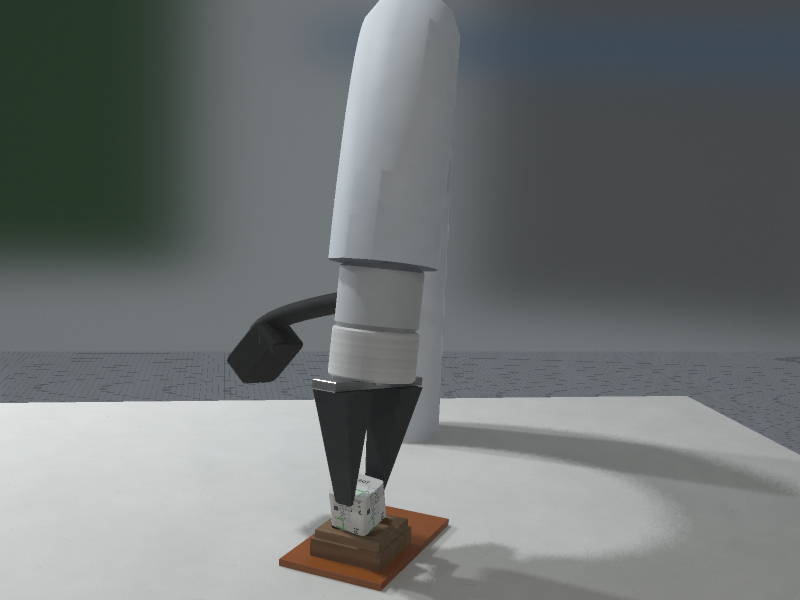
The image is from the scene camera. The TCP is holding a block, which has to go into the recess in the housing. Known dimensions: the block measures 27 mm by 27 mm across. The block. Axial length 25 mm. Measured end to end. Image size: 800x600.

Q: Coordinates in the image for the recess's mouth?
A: (362, 523)
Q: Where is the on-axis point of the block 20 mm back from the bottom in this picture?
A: (356, 493)
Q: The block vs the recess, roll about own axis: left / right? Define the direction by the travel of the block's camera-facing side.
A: left
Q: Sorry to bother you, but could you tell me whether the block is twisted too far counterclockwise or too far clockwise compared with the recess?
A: Clockwise
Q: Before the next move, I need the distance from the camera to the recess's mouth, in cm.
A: 60.4 cm
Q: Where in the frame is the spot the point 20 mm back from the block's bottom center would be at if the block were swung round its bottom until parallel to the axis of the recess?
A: (360, 490)
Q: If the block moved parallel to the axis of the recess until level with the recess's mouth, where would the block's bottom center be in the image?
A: (359, 525)
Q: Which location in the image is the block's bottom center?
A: (359, 519)
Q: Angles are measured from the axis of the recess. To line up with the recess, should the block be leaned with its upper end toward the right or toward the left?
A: Its upper end should be leaned toward the right.
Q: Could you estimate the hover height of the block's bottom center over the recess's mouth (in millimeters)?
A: 4 mm
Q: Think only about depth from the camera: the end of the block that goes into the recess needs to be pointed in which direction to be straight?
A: Toward the camera
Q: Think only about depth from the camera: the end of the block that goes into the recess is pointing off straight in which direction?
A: Away from the camera
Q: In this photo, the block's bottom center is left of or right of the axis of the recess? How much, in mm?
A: left, 2 mm
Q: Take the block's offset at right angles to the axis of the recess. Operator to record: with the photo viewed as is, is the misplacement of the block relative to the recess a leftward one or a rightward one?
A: Leftward
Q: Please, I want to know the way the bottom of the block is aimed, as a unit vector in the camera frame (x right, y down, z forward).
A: [0.06, 0.93, 0.37]
